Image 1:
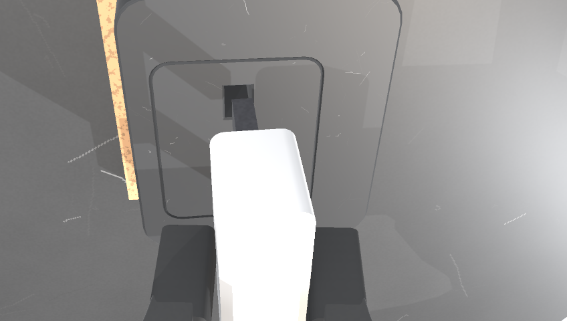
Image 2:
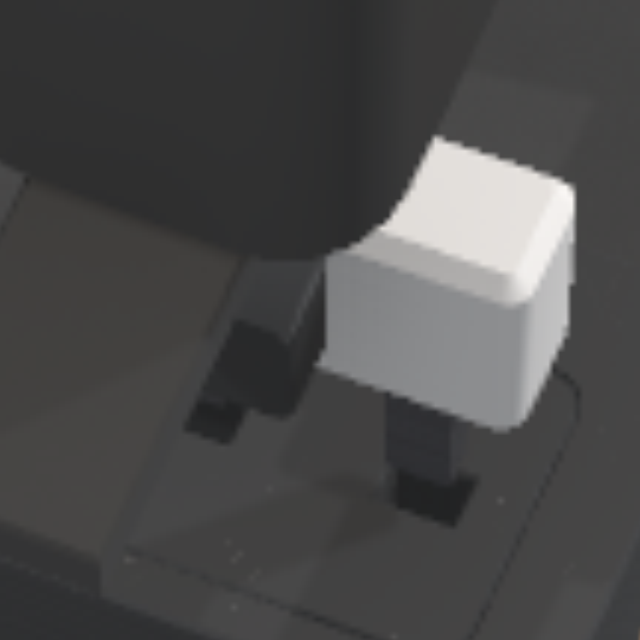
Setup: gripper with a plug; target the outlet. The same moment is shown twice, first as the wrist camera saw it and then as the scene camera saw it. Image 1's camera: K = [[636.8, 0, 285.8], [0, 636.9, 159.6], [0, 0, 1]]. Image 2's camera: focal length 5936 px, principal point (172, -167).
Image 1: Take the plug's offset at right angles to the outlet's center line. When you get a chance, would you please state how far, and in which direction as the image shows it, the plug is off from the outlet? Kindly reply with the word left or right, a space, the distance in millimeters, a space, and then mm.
right 1 mm
